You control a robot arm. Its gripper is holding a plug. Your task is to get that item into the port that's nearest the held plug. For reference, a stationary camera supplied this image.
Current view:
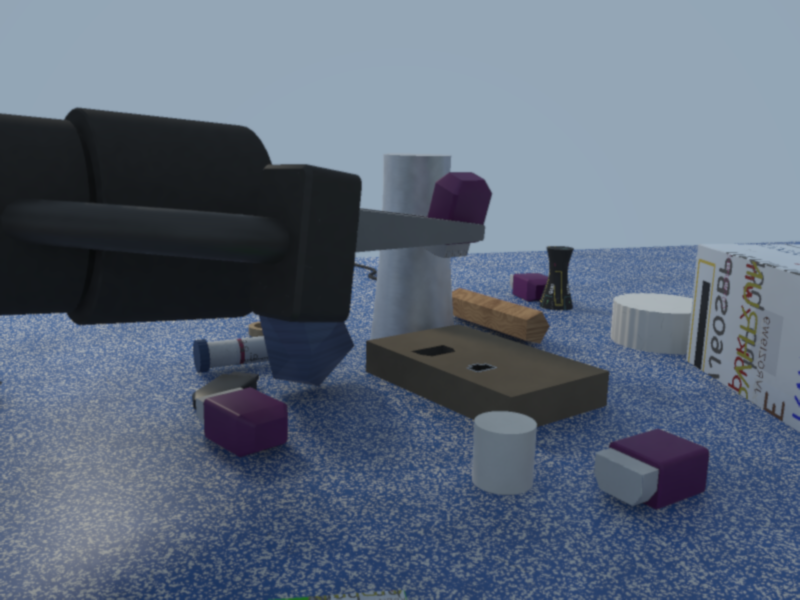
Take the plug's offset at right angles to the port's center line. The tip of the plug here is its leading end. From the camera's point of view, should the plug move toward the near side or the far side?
Toward the near side.
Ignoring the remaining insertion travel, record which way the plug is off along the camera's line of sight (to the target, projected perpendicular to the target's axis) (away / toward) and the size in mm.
Away, 3.7 mm
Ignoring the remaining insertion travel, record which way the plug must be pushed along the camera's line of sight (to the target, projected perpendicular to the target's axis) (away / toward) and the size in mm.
Toward, 3.7 mm
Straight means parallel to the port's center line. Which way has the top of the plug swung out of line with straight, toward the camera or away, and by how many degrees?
Toward the camera, 13°
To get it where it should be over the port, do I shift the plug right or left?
left
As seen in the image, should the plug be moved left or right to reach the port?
Left
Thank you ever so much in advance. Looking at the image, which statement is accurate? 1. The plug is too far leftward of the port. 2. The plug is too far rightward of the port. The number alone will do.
2
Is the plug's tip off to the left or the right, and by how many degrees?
The left, 11°
